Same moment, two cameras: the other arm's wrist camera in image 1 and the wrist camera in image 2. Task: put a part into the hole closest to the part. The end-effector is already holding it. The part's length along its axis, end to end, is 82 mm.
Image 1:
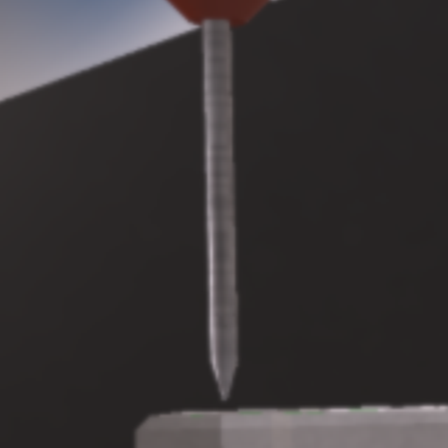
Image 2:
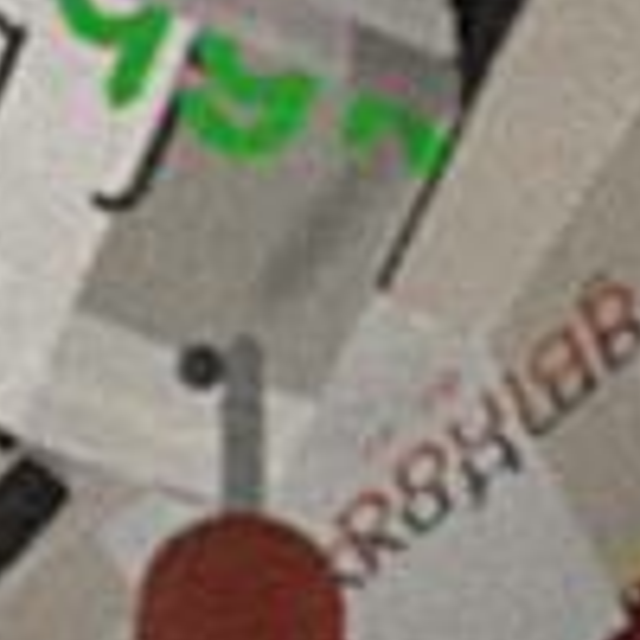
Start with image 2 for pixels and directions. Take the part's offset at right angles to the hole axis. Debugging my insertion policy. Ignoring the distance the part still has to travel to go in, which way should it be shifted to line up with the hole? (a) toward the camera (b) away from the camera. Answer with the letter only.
b

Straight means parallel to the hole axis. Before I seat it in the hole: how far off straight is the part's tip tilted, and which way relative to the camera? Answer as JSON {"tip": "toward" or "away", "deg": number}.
{"tip": "away", "deg": 3}

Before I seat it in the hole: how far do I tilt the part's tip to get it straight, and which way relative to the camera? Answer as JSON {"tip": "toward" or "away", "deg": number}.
{"tip": "toward", "deg": 3}

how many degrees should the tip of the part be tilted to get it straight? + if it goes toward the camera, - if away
+3°

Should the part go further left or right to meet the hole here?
left

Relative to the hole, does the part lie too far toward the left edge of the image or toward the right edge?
It lies too far toward the right edge.

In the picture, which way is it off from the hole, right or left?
right
